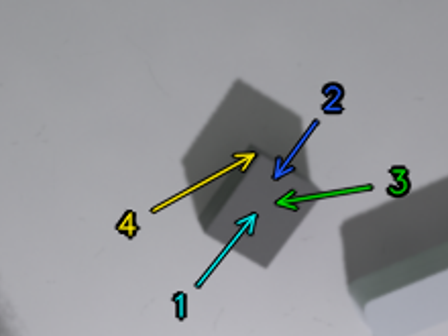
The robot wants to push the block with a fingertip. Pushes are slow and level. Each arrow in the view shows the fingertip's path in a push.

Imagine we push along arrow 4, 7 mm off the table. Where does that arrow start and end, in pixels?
From (153, 210) to (253, 155)

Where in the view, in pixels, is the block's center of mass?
(258, 206)

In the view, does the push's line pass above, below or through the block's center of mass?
Above it

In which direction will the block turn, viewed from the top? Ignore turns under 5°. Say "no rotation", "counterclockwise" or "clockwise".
clockwise
